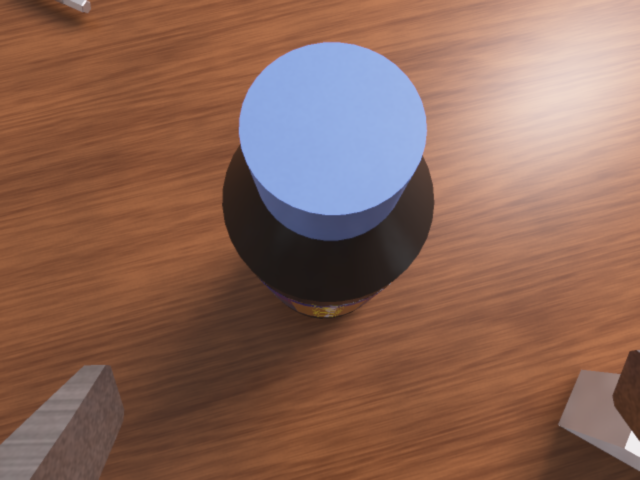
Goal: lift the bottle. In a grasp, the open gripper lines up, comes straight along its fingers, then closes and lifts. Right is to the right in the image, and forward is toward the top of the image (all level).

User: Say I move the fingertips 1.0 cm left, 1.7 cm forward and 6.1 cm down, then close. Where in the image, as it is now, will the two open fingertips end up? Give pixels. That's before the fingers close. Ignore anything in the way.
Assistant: [171, 315] and [464, 307]

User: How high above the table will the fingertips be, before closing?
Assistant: 1.9 cm

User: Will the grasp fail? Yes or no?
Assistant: Yes
